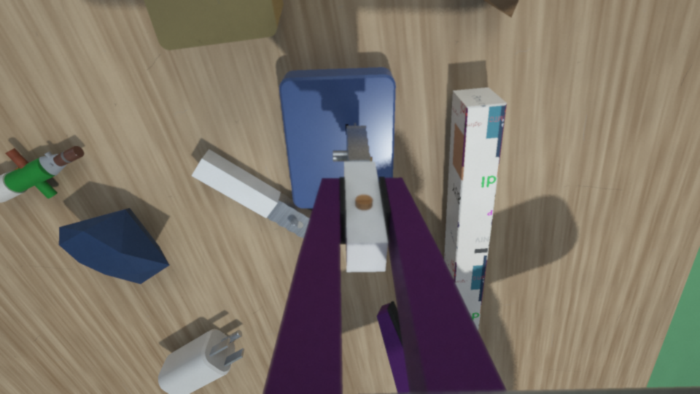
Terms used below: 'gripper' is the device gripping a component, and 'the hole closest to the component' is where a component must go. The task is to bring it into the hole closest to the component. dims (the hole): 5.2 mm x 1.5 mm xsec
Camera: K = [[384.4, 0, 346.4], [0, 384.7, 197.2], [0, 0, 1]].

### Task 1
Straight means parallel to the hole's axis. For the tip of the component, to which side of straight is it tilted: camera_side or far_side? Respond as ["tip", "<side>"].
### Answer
["tip", "camera_side"]
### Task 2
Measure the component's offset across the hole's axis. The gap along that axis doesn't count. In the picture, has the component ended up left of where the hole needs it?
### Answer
No
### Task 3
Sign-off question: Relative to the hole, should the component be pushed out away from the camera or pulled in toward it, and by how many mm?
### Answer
Out away from the camera, 1 mm
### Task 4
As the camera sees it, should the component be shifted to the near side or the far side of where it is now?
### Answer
the far side
